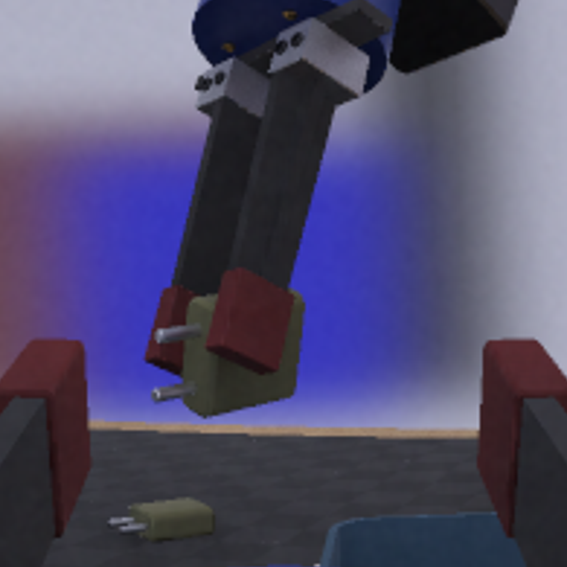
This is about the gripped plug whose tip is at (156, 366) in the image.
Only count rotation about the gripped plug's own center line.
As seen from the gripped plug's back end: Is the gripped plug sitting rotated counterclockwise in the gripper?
yes
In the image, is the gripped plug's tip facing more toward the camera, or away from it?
toward
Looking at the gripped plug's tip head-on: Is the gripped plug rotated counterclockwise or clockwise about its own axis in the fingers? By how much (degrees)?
25.4 degrees clockwise
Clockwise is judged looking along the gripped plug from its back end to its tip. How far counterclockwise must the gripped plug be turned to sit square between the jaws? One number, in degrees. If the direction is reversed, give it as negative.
-25.4
